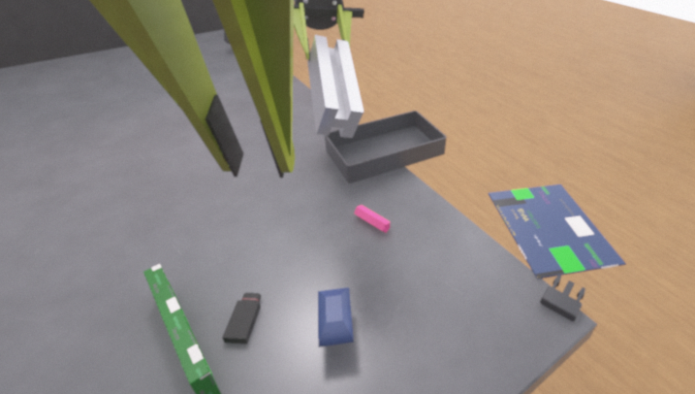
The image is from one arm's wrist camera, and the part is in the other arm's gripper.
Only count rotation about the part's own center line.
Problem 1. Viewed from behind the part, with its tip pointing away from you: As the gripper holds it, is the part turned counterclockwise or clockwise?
counterclockwise
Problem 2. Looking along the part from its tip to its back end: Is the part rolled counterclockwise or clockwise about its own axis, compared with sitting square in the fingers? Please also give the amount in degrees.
12 degrees clockwise
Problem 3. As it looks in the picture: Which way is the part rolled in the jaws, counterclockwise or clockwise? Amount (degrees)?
12 degrees clockwise
